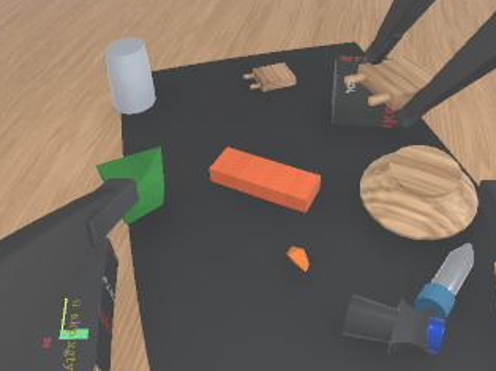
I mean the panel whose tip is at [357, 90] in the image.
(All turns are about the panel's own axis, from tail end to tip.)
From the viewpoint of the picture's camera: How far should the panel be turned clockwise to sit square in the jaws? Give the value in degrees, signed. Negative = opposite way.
29
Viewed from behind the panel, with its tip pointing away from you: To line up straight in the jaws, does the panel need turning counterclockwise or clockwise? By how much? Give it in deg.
counterclockwise, 29°
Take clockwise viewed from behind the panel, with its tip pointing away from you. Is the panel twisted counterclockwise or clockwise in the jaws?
clockwise
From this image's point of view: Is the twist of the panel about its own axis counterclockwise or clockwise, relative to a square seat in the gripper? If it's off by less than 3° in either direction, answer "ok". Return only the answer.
counterclockwise
